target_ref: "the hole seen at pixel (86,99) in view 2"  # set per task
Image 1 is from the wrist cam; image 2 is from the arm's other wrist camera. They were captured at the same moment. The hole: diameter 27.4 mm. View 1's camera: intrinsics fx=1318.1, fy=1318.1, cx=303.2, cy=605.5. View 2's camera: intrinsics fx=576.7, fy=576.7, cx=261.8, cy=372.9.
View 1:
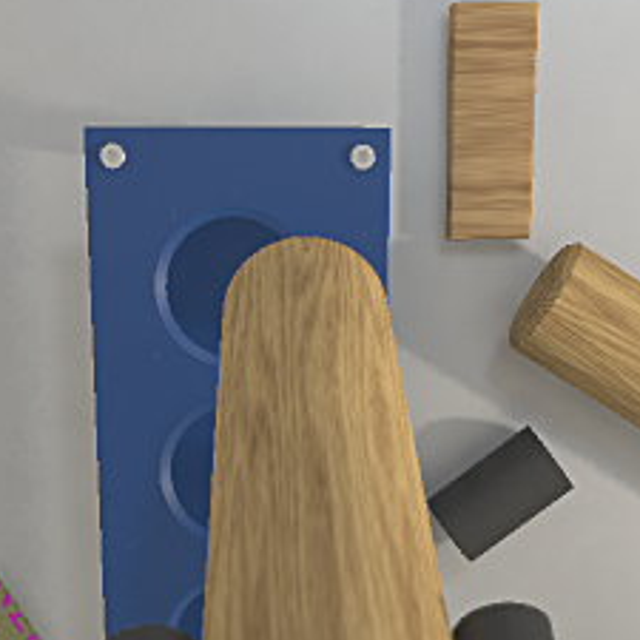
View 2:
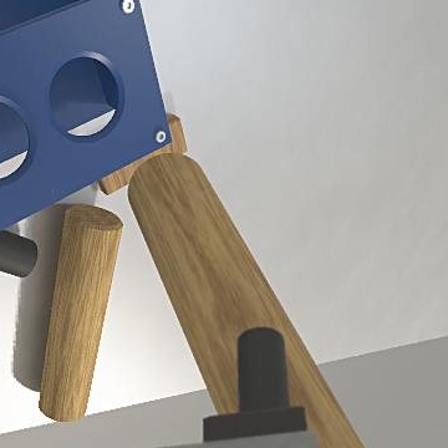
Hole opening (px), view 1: (233, 288)
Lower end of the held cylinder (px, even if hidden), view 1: (305, 313)
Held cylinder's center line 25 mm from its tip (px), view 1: (309, 380)
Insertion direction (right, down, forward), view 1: [0.00, -0.29, 0.96]
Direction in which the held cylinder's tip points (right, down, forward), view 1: [-0.02, -0.58, 0.81]
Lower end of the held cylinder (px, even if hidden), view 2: (166, 187)
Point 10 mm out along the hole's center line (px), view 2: (100, 108)
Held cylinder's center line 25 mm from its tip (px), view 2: (188, 231)
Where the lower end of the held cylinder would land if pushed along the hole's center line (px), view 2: (96, 136)
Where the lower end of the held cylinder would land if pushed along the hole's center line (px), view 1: (303, 295)

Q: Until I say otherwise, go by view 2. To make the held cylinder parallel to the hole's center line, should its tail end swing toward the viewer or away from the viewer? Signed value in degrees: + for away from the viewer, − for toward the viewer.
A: 10

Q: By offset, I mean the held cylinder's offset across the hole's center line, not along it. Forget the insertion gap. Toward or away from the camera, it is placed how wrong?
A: Too far away from the camera

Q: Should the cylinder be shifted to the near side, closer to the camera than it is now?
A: Yes

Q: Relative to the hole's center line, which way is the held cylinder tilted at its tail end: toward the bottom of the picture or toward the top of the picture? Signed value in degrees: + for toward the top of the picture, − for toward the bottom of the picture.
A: -16

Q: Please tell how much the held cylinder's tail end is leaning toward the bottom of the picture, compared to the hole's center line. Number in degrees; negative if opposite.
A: 16

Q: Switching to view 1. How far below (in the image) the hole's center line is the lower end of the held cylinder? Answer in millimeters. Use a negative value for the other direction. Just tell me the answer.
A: 1

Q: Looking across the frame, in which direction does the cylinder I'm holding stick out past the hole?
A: To the right.
